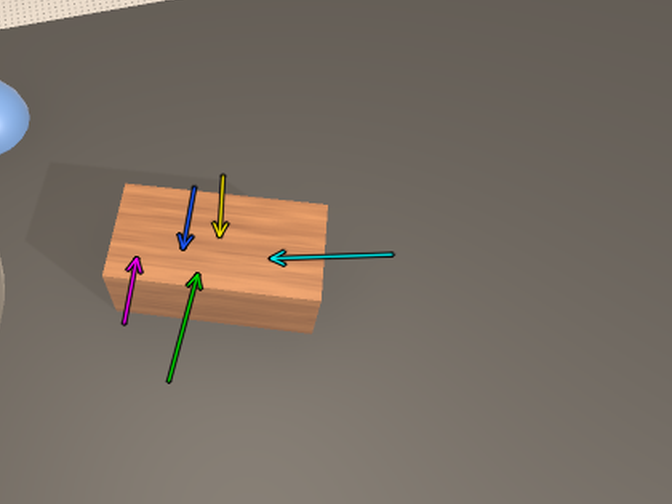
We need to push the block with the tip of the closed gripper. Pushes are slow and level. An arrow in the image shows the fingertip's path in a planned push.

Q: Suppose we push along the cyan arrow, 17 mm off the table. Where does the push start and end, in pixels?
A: From (392, 254) to (271, 258)

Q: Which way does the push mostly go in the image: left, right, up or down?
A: left

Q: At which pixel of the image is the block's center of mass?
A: (219, 259)

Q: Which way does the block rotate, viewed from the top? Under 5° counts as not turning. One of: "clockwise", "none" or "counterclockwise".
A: none
